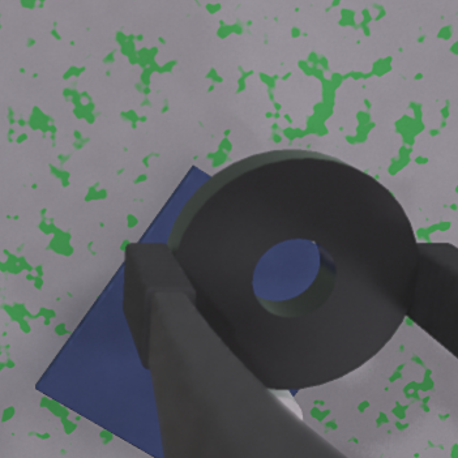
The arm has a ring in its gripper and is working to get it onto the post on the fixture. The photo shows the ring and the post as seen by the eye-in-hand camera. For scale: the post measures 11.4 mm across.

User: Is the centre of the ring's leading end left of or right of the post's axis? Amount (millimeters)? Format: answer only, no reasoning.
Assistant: Left, 7.1 mm
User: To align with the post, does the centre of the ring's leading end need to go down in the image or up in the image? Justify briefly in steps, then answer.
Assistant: Leading end at [280, 263], post at [279, 423]
Gap along the axis ≈ 10.9 mm
Pushed straight on, it lands at [263, 246]
Its miss has a component of 178.0 px up in the image
Scale that way ≈ 4.3 px/mm
Offset = 178.0 / 4.3 = 41.4 mm
Final answer: Down
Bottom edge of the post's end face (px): [277, 439]
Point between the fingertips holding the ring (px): [285, 278]
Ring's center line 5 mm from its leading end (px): [288, 272]
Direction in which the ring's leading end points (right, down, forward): [0.00, -0.27, 0.96]
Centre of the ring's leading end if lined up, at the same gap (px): [295, 450]
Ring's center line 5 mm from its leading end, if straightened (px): [288, 272]
